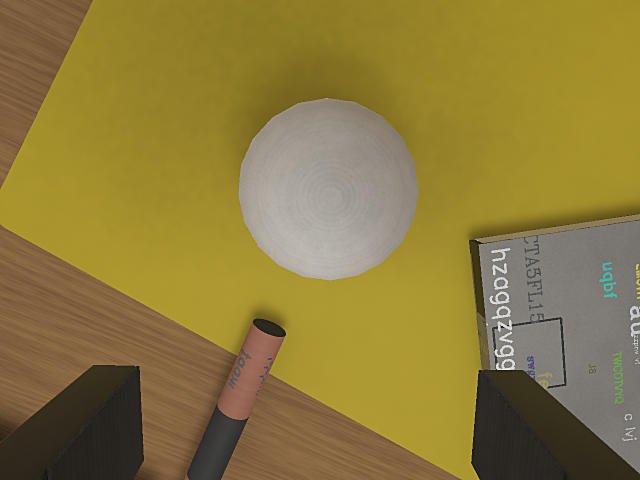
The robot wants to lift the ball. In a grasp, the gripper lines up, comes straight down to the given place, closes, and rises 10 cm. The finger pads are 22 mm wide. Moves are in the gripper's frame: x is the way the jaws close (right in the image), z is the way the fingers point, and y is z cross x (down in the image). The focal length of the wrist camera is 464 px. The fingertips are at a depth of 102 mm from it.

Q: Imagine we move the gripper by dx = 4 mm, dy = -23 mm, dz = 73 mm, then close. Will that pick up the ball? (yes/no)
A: yes

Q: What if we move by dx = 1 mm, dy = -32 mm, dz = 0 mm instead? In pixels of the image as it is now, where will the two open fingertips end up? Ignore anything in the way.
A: (139, 269) and (490, 274)

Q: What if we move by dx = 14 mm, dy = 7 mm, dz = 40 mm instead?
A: (237, 365) and (474, 368)
